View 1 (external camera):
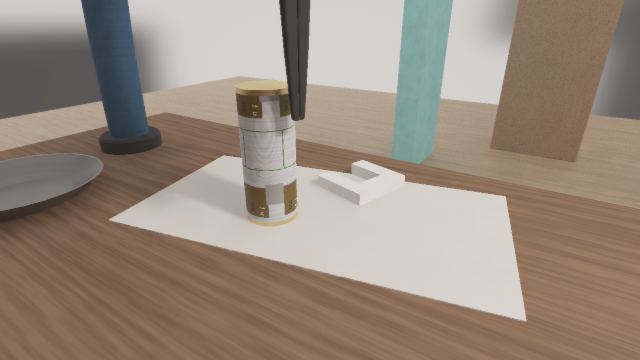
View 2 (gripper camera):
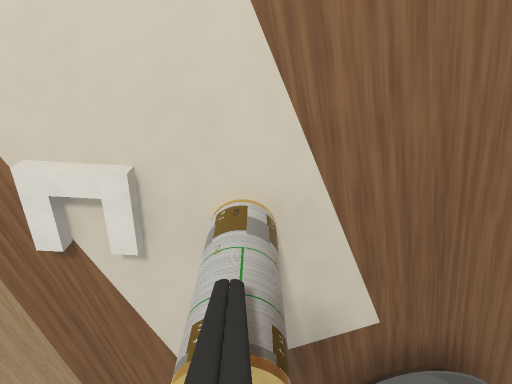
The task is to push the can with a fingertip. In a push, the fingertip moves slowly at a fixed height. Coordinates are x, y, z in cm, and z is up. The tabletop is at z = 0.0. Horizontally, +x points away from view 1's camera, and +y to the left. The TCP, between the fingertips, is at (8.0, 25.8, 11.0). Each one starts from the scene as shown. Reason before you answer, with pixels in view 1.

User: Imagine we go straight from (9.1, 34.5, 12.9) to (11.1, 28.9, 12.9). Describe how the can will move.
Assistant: Center of mass: (268, 153)
Path: (197, 95) to (265, 90)
The push is 12.9 cm up, and the edge of the base is 2.6 cm past the center of mass.
Tipping takes table friction over about 0.2, and most tables have more.
Answer: It starts to tip over.

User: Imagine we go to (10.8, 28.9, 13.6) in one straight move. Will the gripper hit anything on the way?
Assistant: Path of the gripper's tip: (298, 119) to (263, 83)
Height above the table: 11.0 cm to 13.6 cm
After 1.9 cm, a finger hits the can at (284, 88).
Answer: Yes
